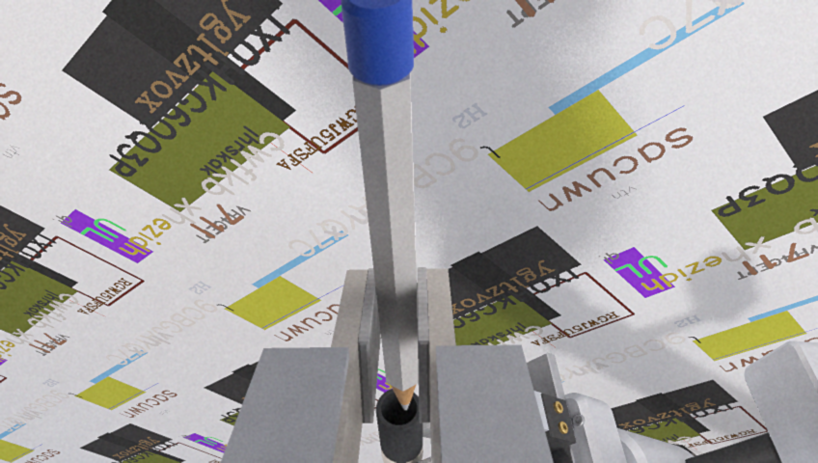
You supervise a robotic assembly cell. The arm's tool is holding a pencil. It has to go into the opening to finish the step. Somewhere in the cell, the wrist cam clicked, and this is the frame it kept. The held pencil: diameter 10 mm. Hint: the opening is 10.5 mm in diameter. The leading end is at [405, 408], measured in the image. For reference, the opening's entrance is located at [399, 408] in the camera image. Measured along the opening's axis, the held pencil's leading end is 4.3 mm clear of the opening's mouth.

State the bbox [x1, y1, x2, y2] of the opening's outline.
[381, 391, 417, 425]

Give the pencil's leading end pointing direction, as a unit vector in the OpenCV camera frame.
[0.03, 0.66, 0.75]

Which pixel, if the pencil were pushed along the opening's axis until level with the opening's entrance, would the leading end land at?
[405, 415]

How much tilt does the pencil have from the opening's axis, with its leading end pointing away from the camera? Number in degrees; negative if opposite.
-0.6

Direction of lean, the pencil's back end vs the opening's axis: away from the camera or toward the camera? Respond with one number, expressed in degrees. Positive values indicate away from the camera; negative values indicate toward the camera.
0.6

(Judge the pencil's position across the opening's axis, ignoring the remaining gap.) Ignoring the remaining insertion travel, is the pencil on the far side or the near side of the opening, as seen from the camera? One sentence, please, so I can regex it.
It is on the near side.

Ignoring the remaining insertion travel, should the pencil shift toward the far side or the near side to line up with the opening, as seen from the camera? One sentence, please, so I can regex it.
It should shift toward the far side.

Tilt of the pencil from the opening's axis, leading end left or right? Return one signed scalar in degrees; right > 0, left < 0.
0.3

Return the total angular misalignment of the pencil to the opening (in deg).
0.7
